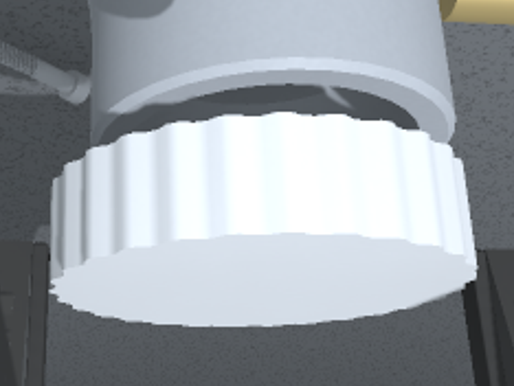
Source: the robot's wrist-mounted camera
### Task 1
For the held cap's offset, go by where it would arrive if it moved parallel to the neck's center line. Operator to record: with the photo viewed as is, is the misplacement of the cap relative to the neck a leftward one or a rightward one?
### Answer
Leftward
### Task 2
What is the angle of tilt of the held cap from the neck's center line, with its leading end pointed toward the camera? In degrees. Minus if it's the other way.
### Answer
2
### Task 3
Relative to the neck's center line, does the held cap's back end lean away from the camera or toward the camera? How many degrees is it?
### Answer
away, 2 degrees
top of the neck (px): x=267, y=153
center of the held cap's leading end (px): x=250, y=193
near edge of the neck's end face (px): x=264, y=70
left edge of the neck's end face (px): x=100, y=163
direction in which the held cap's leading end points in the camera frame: [0.00, -0.95, 0.32]
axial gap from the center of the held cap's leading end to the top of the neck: 5 mm
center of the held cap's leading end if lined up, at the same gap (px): x=269, y=190
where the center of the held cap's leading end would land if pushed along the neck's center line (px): x=248, y=156
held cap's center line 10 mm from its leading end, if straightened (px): x=254, y=272
